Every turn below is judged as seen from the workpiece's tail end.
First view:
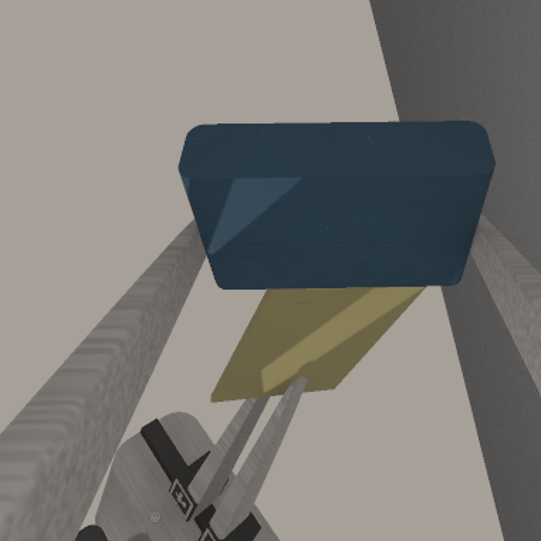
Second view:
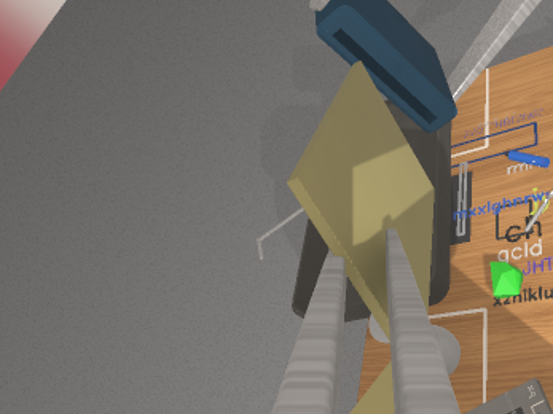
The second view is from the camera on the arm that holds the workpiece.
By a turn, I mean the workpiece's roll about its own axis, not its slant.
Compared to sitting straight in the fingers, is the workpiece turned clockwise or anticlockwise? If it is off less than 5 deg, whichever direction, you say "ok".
Anticlockwise
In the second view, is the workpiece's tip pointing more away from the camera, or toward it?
Away
